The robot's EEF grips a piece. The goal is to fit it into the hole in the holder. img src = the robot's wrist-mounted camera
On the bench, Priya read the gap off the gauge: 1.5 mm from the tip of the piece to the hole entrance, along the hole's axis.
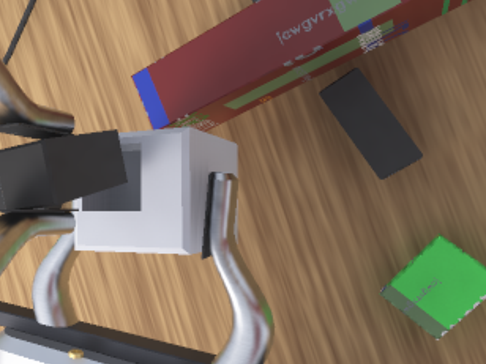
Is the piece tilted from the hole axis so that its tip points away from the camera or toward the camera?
away

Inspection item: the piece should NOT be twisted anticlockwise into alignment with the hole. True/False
True

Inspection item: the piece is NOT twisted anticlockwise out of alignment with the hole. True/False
False

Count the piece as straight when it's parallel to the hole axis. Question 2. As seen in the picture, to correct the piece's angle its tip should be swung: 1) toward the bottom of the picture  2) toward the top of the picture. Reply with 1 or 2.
1

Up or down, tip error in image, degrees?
Up 9.9°

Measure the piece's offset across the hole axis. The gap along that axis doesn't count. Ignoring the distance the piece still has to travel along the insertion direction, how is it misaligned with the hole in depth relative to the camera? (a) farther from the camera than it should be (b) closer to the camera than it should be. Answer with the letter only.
a

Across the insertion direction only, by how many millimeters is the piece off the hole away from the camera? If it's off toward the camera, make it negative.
+3 mm

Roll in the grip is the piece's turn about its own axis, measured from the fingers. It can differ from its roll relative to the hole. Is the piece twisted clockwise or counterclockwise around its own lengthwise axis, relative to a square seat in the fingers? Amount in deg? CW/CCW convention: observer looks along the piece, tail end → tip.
counterclockwise, 7.0°

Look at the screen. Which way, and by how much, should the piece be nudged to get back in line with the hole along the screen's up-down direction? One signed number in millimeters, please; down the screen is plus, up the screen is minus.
+5 mm

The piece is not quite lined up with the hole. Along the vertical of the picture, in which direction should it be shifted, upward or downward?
Downward

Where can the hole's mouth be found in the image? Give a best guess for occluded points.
[110, 178]

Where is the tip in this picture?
[100, 160]

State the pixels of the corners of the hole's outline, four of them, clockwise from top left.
[81, 147], [140, 142], [141, 211], [82, 211]

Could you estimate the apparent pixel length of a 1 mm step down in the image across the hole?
3.3

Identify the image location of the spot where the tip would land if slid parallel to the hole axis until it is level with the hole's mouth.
[102, 160]

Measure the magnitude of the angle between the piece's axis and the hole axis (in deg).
10.1°
